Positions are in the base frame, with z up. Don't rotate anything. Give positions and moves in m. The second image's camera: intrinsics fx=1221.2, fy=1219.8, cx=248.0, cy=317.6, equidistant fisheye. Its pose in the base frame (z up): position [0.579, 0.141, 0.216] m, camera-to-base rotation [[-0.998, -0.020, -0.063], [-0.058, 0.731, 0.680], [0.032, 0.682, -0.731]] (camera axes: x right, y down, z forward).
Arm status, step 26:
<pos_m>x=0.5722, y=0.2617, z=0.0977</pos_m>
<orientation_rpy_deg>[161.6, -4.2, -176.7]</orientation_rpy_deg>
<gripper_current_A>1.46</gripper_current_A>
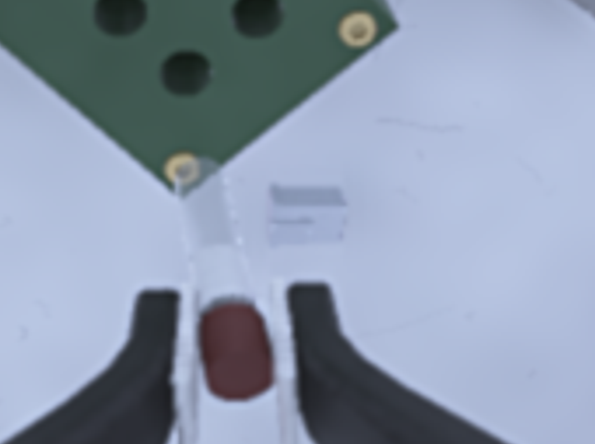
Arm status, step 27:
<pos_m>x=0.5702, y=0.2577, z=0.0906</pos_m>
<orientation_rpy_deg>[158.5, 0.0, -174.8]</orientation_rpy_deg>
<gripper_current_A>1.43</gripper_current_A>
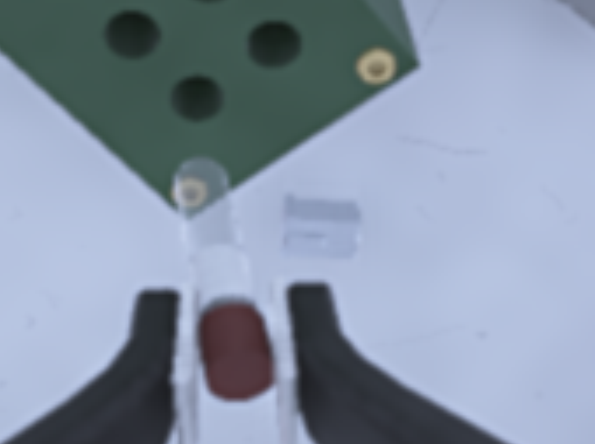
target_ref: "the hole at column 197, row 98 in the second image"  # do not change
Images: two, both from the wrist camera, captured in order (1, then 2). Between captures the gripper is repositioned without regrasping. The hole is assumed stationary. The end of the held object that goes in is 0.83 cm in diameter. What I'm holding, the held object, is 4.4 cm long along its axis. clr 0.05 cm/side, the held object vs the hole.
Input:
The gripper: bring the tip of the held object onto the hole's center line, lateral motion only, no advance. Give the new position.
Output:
x=0.5707, y=0.2532, z=0.0906
